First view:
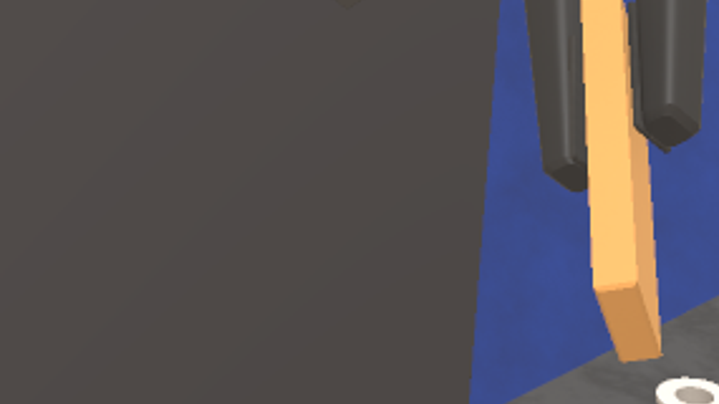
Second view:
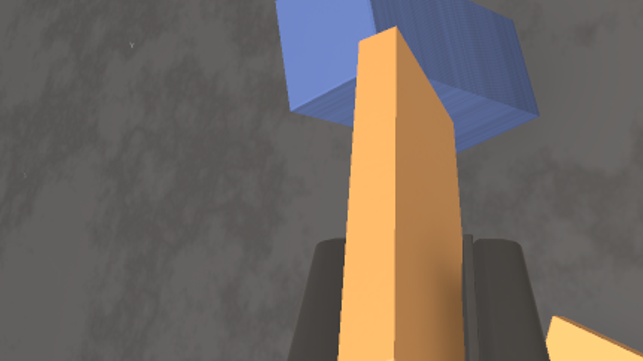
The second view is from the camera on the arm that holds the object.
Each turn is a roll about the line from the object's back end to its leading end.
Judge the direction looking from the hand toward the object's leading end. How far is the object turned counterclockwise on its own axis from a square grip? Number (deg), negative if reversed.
26
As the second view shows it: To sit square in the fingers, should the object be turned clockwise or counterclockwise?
Clockwise
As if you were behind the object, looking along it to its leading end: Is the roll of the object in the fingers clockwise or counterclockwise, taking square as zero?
Counterclockwise
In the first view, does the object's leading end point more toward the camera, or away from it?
Toward
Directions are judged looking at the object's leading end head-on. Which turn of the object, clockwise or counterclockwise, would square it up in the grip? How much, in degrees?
Counterclockwise, 26 deg
